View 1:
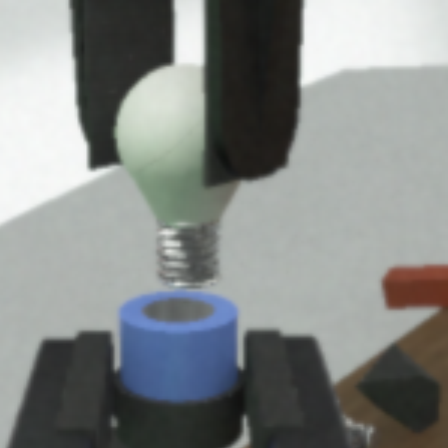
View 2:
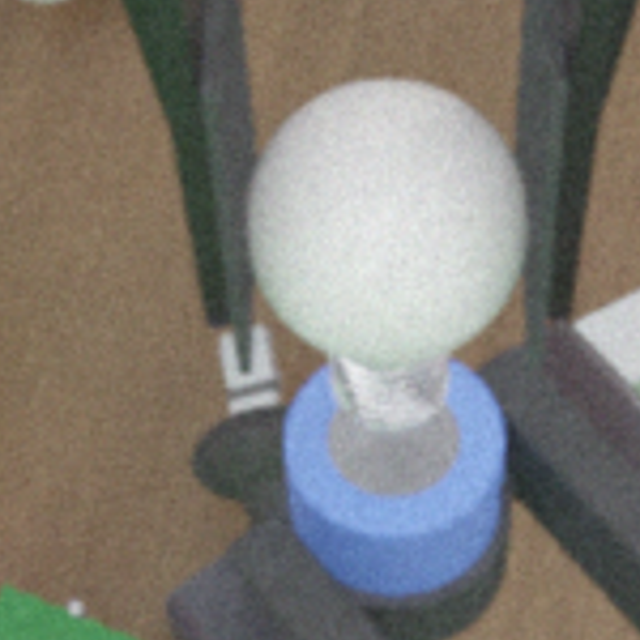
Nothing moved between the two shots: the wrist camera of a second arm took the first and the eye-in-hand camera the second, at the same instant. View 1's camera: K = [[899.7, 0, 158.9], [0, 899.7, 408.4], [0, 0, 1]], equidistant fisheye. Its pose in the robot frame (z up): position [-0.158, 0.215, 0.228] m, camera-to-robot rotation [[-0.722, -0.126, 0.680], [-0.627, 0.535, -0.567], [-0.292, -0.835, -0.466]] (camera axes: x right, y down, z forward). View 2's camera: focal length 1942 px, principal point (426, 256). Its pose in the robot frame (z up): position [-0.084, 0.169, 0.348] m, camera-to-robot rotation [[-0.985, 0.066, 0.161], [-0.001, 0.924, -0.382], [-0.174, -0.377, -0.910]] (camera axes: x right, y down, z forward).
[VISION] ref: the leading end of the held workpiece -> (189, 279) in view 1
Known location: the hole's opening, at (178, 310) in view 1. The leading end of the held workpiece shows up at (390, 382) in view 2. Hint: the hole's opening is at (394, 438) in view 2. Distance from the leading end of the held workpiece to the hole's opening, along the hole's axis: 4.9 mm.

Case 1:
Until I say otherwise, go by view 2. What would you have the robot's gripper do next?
Move the held workpiece 3.6 mm towards the camera. Then guide it straight in.
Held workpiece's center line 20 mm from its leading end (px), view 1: (188, 171)
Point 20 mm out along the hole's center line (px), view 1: (177, 202)
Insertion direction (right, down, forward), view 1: [0.02, 0.90, 0.44]
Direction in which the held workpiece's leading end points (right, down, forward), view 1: [0.02, 0.90, 0.44]
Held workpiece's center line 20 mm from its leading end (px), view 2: (388, 266)
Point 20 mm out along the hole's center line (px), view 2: (392, 328)
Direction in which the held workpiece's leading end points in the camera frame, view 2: [0.00, 0.57, 0.82]
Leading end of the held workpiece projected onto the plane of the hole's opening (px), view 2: (391, 407)
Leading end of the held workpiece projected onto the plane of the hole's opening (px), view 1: (189, 304)
